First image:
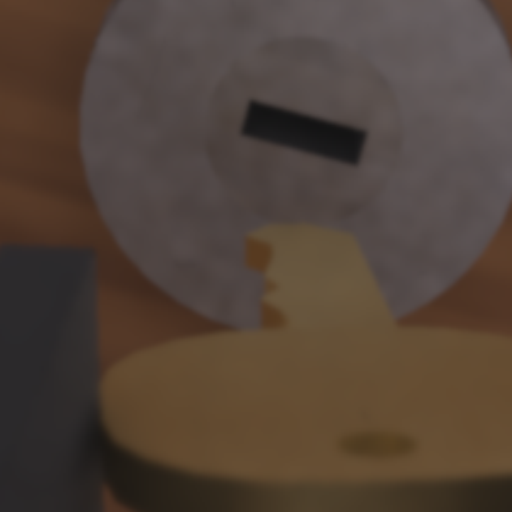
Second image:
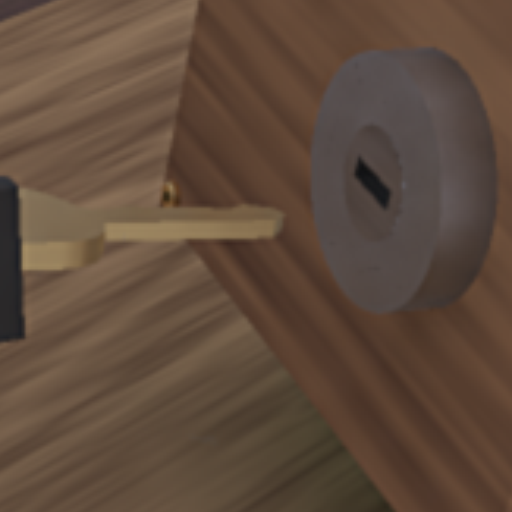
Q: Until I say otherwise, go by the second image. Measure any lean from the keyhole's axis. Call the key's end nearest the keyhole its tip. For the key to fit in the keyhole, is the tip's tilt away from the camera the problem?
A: Yes
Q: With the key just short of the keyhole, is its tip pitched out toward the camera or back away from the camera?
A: Back away from the camera
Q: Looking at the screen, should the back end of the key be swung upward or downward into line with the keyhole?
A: downward
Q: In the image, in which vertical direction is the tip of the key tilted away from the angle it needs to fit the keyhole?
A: Down
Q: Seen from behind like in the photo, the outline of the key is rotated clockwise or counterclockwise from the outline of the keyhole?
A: counterclockwise
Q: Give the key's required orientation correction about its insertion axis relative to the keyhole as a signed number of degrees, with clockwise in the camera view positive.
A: 14.7°
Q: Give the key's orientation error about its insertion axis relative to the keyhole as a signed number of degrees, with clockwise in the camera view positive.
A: -14.7°
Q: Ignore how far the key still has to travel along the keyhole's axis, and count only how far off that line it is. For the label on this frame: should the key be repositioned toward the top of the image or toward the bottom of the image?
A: Top
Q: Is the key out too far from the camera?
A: Yes
